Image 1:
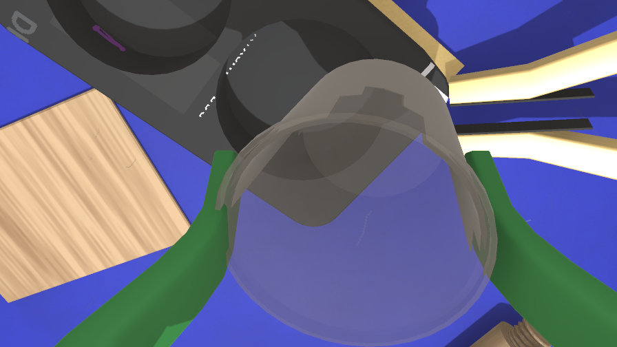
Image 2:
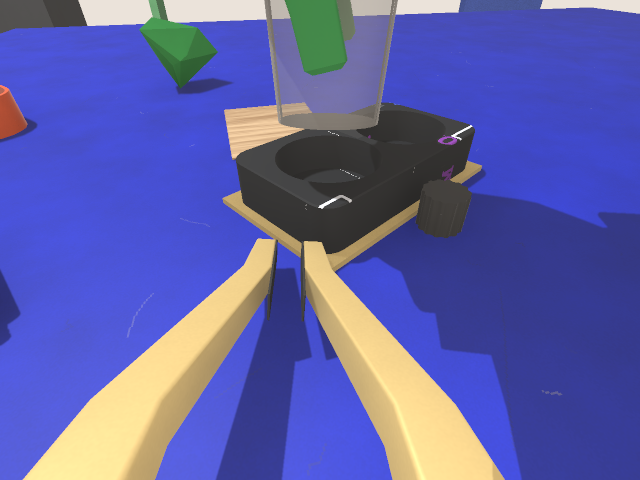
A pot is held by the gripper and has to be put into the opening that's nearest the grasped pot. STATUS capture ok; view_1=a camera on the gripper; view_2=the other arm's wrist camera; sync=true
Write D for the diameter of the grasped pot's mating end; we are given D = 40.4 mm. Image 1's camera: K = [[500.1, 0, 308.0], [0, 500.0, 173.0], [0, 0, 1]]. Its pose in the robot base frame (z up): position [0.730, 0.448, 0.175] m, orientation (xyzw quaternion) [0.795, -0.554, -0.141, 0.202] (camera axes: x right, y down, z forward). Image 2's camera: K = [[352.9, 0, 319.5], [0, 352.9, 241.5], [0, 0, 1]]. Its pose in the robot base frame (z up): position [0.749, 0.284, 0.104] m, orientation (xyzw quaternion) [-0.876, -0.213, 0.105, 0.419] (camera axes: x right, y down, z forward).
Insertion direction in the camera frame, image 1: [0.00, -0.48, 0.88]
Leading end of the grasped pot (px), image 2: (327, 121)
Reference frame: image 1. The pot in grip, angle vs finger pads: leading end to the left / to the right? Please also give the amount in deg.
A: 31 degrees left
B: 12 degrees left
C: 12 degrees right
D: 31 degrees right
C
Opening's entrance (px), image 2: (328, 156)
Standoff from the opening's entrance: 24.6 mm
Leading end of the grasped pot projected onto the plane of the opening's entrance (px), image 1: (364, 101)
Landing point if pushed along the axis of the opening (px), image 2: (327, 175)
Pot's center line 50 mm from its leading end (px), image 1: (348, 244)
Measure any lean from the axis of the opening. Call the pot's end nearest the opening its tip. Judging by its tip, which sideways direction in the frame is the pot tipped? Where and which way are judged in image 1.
Right
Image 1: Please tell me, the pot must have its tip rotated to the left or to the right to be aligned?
To the left.
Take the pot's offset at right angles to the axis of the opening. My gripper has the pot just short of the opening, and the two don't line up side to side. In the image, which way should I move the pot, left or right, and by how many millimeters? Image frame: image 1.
Left, 19.7 mm
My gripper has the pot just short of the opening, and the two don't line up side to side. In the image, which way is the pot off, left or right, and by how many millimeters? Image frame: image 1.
Right, 19.7 mm
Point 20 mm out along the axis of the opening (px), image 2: (328, 115)
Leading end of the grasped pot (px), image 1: (373, 133)
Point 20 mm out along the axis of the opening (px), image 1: (300, 132)
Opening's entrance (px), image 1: (301, 106)
